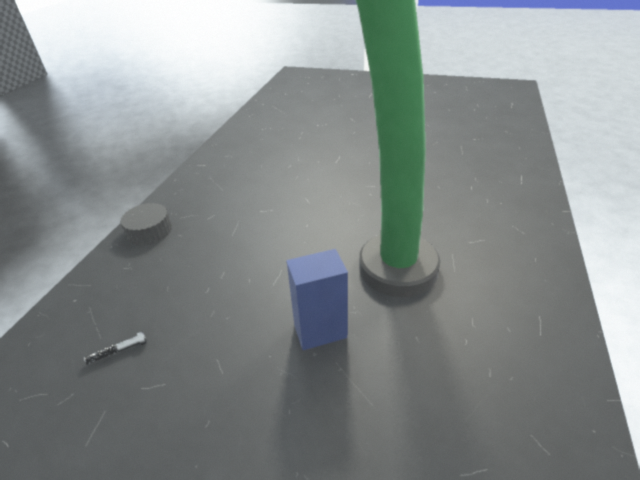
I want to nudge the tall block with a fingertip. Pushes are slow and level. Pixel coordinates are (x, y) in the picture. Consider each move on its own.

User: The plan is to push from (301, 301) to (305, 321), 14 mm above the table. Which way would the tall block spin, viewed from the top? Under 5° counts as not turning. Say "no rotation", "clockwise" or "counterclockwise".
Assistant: counterclockwise

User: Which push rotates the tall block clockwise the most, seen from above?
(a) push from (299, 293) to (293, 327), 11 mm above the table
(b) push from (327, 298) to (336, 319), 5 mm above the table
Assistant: (b)
